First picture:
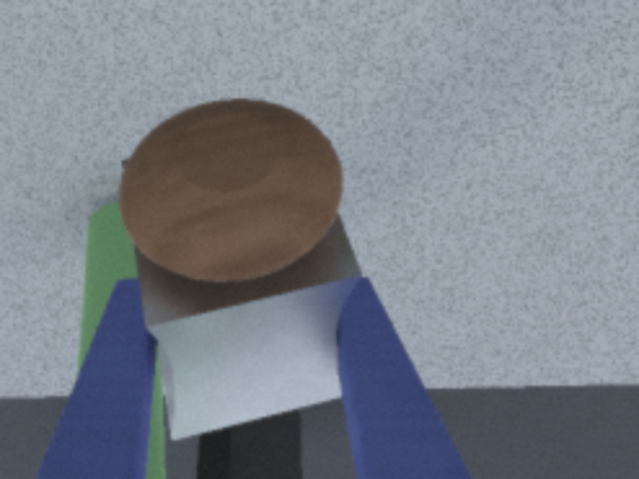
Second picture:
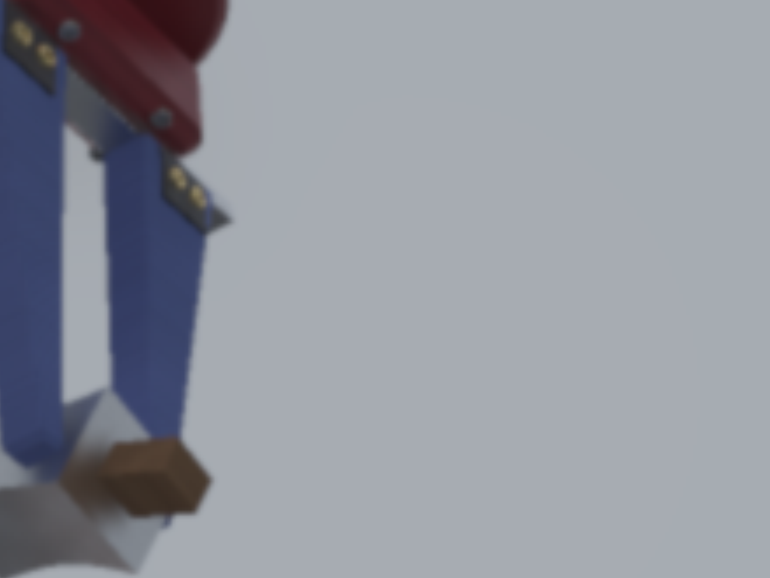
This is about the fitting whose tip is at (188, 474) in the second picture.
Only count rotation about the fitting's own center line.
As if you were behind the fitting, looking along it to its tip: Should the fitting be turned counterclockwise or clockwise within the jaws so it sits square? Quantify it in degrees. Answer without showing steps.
clockwise, 12 degrees
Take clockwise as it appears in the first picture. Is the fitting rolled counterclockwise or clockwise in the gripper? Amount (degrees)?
counterclockwise, 12 degrees
